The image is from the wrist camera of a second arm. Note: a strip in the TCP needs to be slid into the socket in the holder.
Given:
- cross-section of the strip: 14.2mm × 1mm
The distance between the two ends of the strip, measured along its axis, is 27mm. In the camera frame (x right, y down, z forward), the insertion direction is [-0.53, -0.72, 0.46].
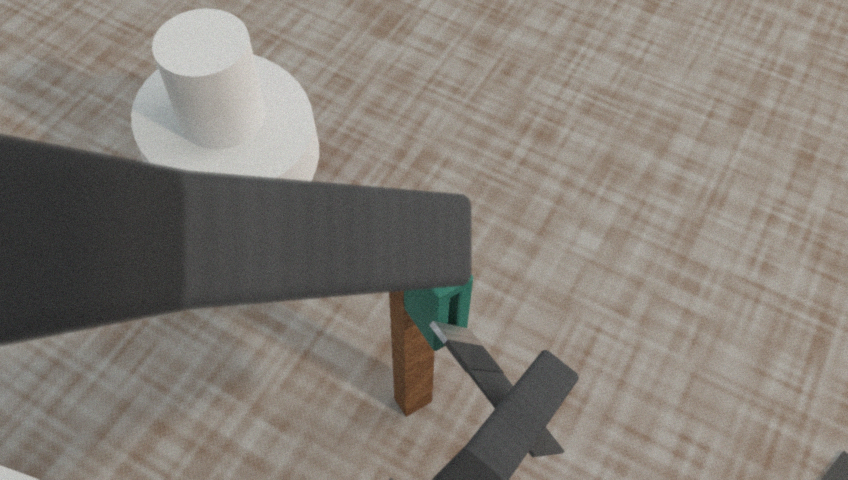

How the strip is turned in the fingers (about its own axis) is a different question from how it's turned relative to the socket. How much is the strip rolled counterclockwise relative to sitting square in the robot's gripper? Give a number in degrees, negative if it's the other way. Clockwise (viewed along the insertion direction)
-27
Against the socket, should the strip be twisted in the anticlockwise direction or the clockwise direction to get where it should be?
clockwise
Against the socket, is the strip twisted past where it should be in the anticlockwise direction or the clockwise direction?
anticlockwise
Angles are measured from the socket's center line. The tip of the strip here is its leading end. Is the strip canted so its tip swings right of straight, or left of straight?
Left
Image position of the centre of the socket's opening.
[453, 317]
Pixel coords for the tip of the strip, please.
[450, 326]
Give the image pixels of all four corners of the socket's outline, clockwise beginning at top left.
[450, 298], [460, 292], [456, 334], [447, 339]
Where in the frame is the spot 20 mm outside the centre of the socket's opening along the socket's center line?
[522, 413]
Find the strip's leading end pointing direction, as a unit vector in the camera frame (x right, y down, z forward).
[-0.56, -0.70, 0.45]
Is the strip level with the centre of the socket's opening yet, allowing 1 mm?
yes
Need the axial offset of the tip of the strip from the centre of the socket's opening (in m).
0.001
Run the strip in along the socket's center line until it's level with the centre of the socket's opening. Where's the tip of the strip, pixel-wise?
[448, 323]
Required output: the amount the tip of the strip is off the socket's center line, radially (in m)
0.002
